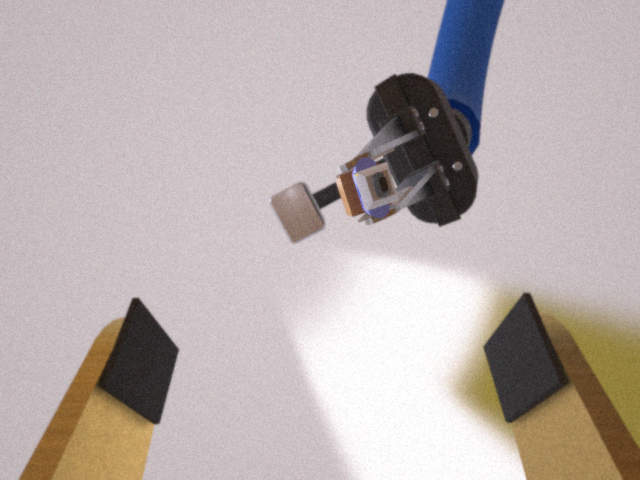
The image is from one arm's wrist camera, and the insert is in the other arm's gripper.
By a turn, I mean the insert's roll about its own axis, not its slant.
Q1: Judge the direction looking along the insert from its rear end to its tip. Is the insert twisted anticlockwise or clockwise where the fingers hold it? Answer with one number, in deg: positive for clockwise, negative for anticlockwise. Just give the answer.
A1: -8.4
